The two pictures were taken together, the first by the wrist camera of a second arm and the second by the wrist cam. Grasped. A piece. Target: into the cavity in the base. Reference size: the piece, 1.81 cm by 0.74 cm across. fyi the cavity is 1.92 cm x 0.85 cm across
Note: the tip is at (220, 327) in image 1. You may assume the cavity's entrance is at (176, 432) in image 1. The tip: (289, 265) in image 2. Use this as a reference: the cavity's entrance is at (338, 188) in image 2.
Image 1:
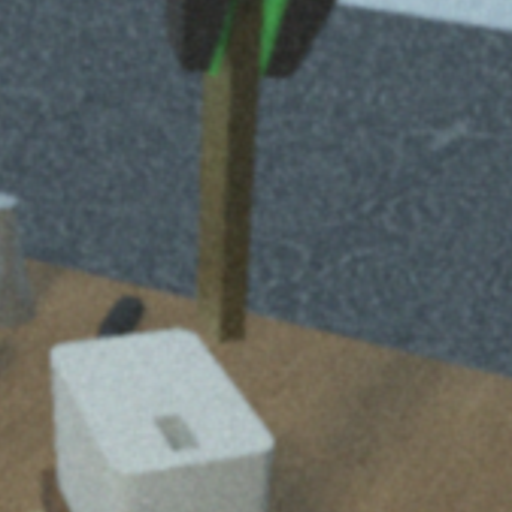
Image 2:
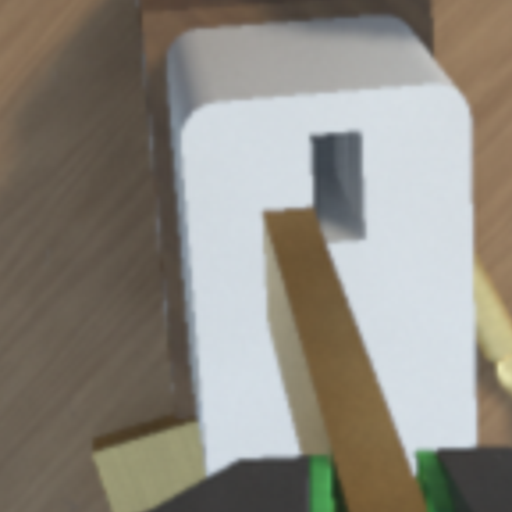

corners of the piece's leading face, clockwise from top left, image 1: (196, 314), (221, 311), (245, 340), (218, 344)
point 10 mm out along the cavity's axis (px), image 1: (177, 402)
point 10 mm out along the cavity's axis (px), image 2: (347, 208)
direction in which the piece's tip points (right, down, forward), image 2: [-0.18, -0.33, 0.93]
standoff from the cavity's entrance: 31.4 mm
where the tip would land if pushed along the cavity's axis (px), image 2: (267, 194)
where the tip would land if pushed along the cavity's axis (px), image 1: (215, 426)

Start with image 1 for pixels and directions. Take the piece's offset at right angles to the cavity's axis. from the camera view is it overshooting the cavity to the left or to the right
to the right

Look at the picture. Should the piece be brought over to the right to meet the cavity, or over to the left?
left

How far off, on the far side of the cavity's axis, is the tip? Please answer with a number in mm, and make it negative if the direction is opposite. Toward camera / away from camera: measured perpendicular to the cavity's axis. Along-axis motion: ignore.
4.1
